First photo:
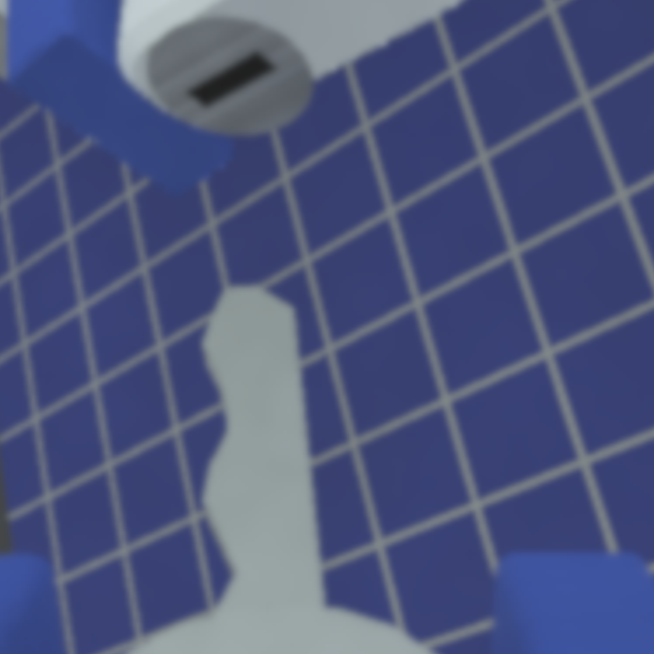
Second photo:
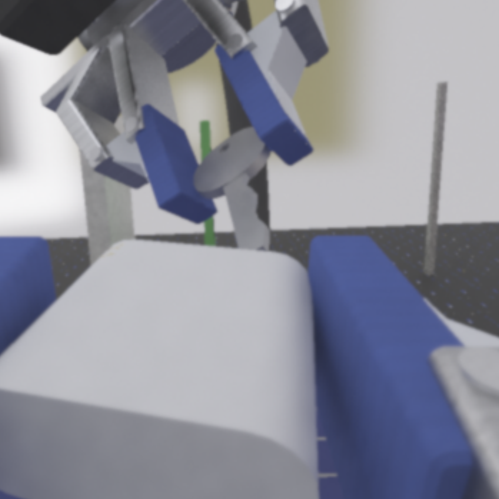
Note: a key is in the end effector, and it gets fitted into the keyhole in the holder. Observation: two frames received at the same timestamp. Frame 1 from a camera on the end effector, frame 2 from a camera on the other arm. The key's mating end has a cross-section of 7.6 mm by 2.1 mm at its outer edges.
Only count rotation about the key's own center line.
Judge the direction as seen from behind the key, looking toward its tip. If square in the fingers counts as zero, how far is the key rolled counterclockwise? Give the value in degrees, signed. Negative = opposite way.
+1
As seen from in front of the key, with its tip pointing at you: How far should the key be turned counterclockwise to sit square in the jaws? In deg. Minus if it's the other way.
+1
